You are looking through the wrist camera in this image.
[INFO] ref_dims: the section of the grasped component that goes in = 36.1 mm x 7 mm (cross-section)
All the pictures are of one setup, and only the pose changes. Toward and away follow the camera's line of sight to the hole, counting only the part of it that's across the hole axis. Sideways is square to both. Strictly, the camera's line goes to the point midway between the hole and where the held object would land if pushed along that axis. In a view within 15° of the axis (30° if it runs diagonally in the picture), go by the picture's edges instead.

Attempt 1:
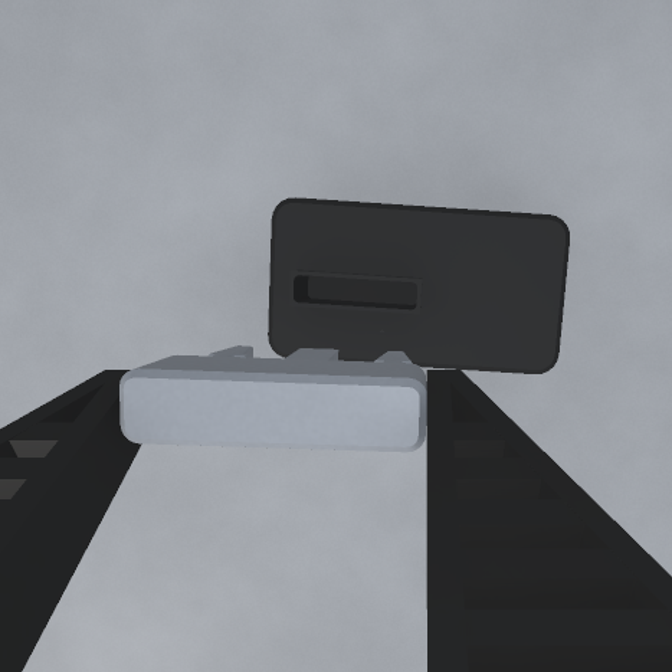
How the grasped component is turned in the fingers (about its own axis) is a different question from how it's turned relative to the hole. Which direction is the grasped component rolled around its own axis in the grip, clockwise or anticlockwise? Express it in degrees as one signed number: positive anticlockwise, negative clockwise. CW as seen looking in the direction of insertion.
-2
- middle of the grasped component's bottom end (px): [319, 366]
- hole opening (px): [355, 292]
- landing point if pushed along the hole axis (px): [358, 329]

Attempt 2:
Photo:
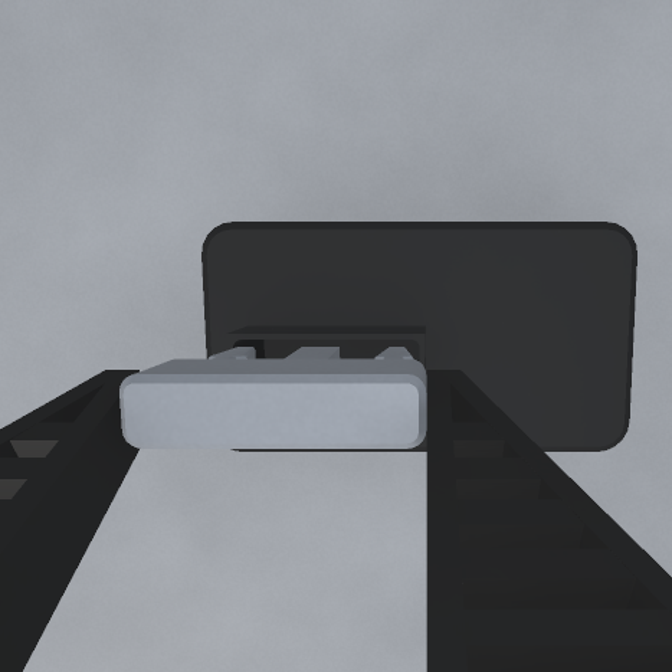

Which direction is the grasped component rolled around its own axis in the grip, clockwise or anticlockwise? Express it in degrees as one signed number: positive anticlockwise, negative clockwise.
0
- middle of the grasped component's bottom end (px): [321, 364]
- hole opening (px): [326, 359]
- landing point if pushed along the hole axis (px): [326, 359]

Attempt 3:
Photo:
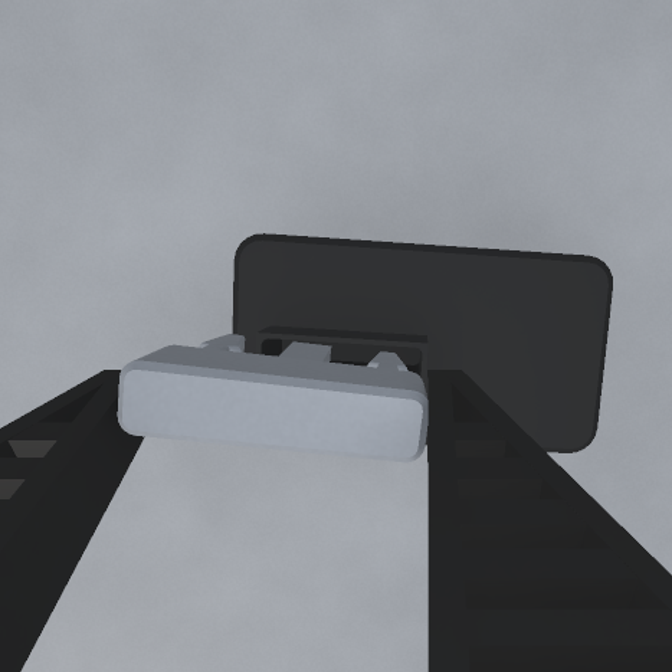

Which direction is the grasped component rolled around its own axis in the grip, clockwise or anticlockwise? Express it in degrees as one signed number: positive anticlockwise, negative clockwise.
-7
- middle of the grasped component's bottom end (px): [310, 361]
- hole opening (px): [341, 360]
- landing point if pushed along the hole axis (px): [328, 343]

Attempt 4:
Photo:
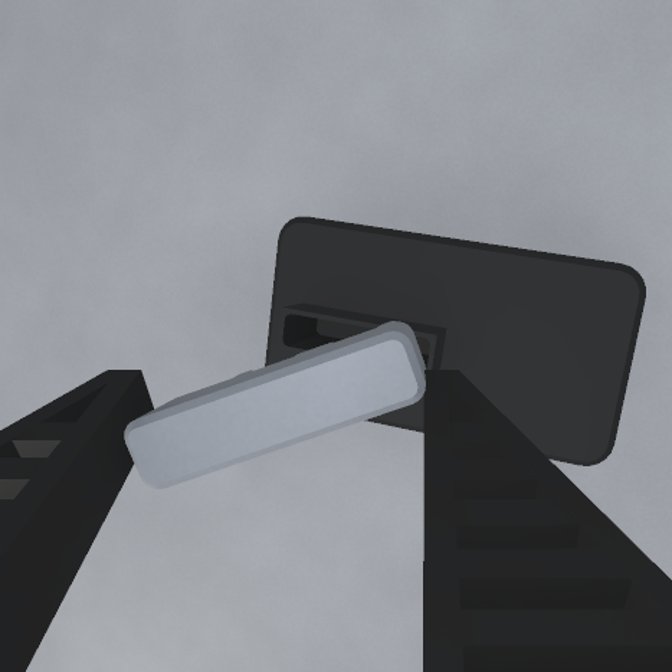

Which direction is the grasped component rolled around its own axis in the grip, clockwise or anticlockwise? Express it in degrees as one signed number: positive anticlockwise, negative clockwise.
19
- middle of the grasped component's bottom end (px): [321, 364]
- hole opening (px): [354, 342]
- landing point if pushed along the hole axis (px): [369, 342]

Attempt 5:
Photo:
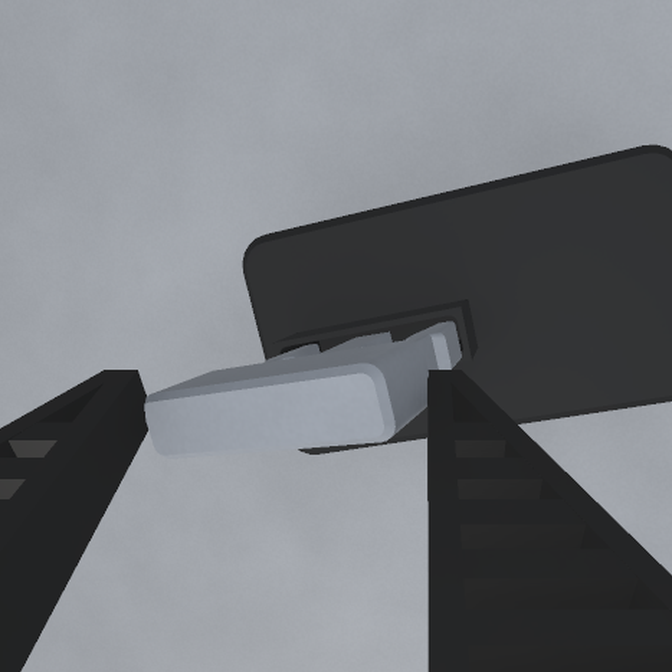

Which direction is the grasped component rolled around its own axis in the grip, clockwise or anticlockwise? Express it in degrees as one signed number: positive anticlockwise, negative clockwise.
13
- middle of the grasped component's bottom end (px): [378, 352]
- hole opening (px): [368, 351]
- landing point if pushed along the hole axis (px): [386, 346]

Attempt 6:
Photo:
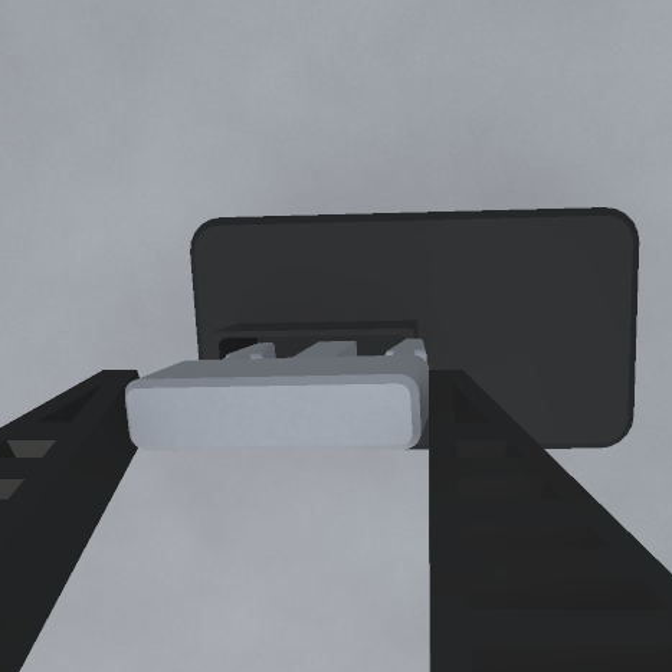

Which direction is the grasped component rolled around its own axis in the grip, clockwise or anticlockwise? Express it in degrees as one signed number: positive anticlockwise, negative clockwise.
3
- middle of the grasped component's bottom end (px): [339, 358]
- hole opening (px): [313, 357]
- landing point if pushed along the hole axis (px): [342, 356]

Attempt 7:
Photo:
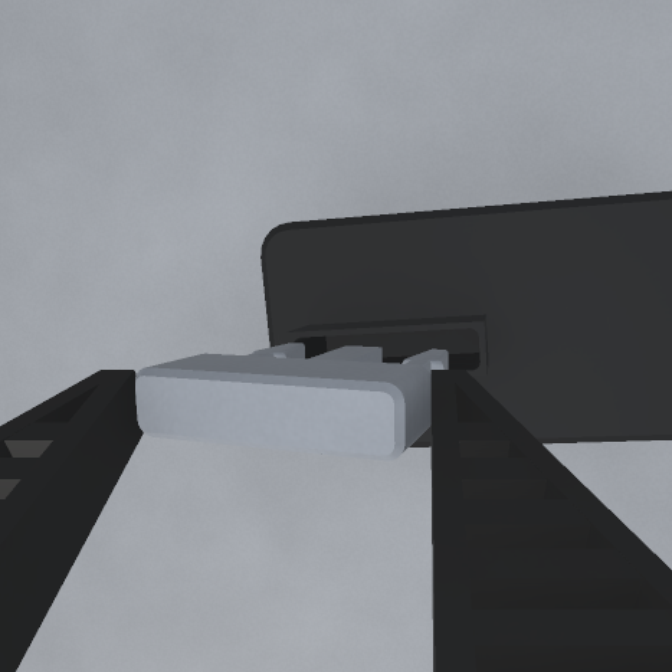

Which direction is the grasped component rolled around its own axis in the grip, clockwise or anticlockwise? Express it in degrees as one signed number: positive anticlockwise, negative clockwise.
0
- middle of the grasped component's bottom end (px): [365, 364]
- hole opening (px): [385, 353]
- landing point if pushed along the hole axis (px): [371, 359]

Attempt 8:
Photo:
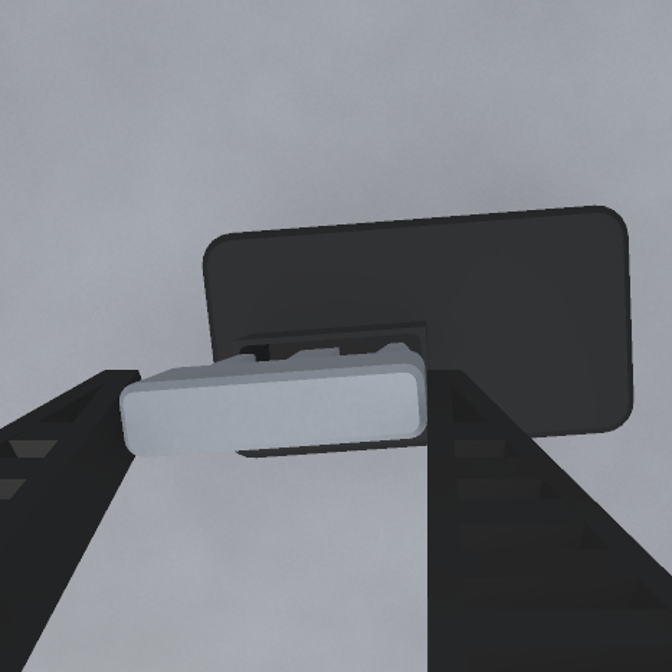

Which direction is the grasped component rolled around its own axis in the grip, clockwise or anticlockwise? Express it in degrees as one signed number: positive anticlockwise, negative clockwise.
4
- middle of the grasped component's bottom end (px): [322, 366]
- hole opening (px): [330, 359]
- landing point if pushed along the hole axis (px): [329, 360]
